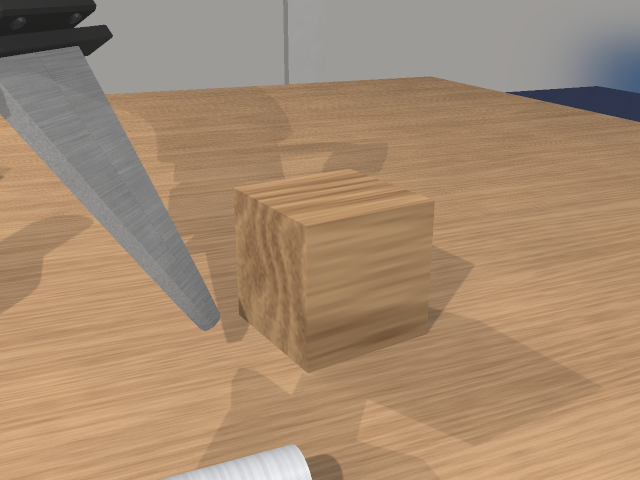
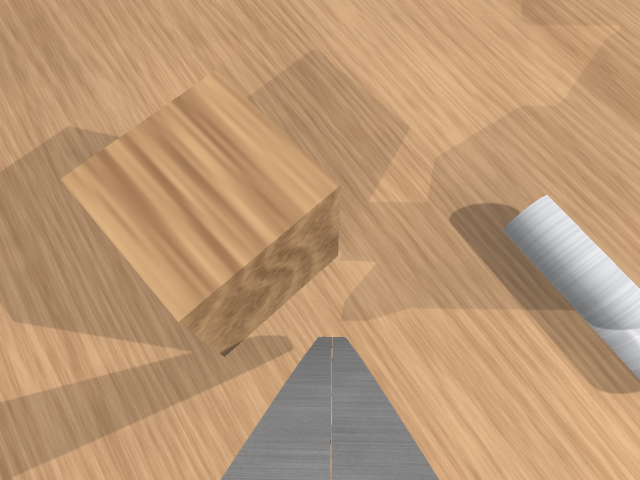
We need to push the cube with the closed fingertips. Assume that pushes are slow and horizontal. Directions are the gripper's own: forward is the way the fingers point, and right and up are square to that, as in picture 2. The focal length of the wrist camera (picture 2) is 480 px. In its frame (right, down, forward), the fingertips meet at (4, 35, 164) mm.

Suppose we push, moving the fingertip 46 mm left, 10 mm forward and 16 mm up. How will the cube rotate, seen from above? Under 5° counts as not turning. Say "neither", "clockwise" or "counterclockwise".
clockwise
